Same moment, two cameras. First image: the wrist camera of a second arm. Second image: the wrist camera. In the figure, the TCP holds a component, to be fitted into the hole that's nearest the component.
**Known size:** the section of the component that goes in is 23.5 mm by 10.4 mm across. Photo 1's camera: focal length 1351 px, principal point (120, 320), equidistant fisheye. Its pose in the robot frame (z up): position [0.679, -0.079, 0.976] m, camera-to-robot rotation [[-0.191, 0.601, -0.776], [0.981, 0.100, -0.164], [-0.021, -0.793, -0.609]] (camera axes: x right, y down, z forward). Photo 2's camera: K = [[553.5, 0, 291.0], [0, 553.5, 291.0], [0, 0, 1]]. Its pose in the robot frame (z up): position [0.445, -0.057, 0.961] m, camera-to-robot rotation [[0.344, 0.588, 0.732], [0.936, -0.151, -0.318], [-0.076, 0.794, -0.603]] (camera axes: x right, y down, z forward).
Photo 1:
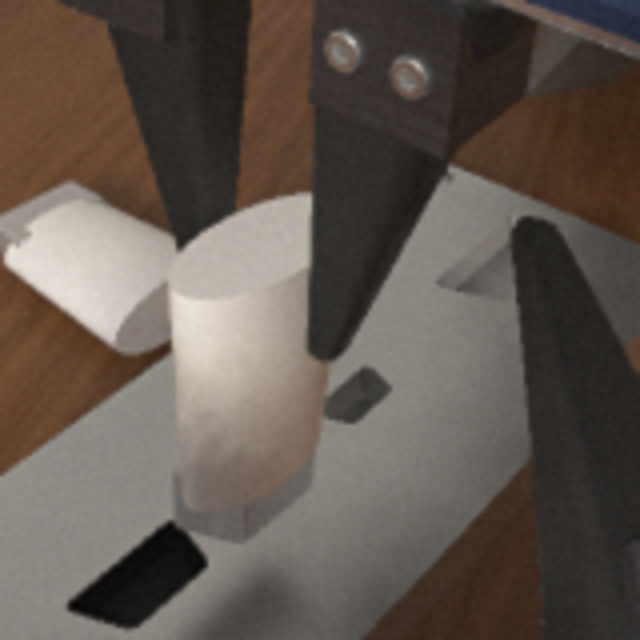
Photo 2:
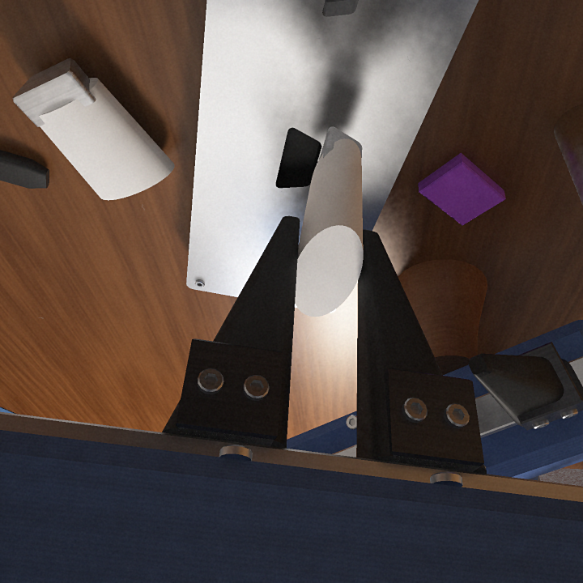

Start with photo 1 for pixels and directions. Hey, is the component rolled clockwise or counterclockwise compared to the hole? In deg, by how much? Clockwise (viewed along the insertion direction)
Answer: 0°

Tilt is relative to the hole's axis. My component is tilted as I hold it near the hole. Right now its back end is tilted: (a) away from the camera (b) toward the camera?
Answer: a

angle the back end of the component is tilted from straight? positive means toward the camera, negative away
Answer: -4°

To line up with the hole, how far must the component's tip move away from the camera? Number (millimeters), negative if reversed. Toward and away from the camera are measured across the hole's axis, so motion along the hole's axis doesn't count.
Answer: -4.2

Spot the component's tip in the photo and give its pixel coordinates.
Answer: (251, 500)

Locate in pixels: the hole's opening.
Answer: (145, 578)

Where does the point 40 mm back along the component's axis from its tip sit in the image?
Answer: (262, 261)

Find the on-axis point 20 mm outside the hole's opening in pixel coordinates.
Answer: (144, 482)

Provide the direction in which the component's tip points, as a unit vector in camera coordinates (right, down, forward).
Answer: [0.02, 0.83, 0.55]

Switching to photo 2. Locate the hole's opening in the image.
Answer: (298, 162)

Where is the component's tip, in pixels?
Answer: (336, 163)

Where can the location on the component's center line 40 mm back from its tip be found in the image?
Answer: (326, 267)

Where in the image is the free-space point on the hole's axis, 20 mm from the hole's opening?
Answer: (294, 207)

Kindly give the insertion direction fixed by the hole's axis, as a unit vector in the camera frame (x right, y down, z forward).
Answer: [0.08, -0.79, 0.60]

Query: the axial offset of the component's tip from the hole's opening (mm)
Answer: 12.7 mm

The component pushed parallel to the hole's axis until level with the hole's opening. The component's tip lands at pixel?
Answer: (337, 135)

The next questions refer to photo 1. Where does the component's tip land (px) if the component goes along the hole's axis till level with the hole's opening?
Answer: (247, 560)

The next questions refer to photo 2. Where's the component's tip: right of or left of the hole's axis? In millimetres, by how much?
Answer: Right, 11.2 mm

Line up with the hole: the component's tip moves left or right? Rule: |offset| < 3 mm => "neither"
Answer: Left
